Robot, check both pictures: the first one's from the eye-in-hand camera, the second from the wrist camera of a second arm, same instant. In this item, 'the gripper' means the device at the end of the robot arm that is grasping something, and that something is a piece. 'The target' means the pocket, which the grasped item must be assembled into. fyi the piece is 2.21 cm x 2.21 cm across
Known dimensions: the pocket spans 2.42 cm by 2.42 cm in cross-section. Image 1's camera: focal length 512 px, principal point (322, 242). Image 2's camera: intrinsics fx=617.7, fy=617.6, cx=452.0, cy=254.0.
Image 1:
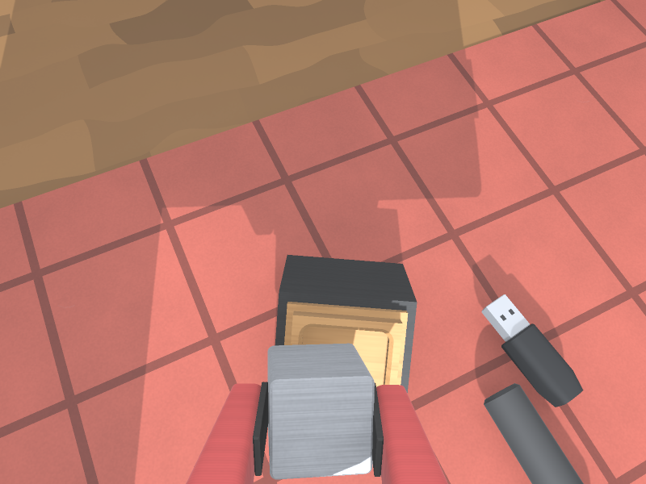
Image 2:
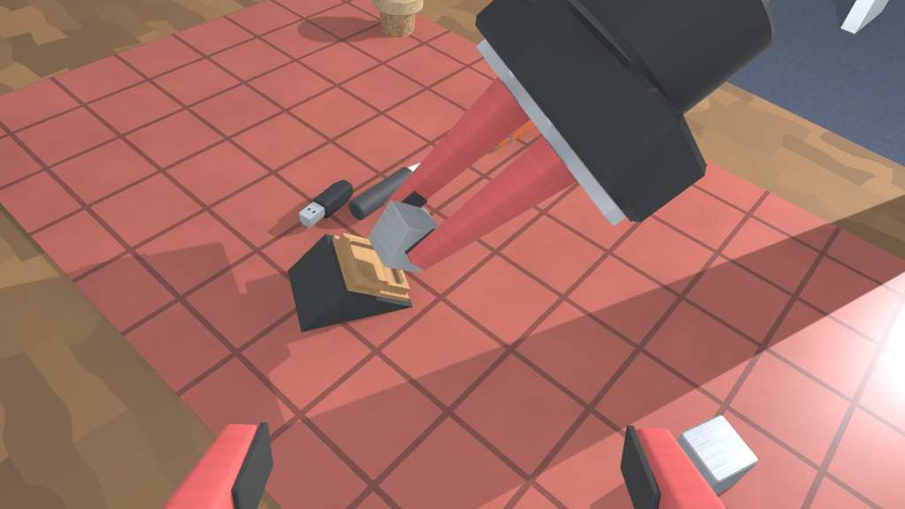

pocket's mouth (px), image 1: (343, 372)
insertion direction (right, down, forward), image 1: [0.00, -0.12, 0.99]
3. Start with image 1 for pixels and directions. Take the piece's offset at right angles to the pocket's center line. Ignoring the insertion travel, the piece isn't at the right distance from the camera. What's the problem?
It's too close to the camera.
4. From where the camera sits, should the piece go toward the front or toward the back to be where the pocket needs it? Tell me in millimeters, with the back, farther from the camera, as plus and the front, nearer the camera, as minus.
+2 mm
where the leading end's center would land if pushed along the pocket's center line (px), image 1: (312, 367)
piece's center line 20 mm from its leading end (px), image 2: (414, 222)
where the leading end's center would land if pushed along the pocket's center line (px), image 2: (379, 273)
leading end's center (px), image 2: (393, 255)
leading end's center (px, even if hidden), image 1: (311, 385)
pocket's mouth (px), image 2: (376, 260)
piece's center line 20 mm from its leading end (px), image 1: (320, 422)
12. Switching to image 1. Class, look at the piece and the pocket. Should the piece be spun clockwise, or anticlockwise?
clockwise
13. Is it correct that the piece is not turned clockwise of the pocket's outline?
Yes
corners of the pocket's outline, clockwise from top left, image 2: (349, 238), (390, 248), (403, 283), (361, 274)
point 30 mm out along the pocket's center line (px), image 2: (409, 218)
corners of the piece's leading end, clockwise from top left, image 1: (269, 347), (352, 344), (351, 422), (270, 426)
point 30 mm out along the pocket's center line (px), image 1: (349, 423)
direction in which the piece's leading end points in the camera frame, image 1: [-0.13, -0.12, 0.98]
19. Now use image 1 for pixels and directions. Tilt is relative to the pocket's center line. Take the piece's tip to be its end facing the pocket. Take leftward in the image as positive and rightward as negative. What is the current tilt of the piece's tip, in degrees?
7.0°
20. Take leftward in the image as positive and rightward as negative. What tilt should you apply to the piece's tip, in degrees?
-7.0°
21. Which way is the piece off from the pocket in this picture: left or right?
left
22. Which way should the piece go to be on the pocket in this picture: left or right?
right
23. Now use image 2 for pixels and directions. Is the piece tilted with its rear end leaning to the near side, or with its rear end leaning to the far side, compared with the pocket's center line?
far side
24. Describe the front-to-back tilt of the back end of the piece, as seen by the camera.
Leaning away from the camera
